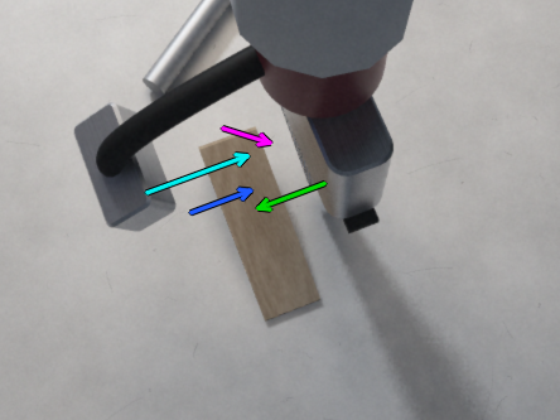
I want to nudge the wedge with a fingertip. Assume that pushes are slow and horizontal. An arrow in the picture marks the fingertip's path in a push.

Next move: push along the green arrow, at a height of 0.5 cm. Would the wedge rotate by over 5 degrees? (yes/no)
no
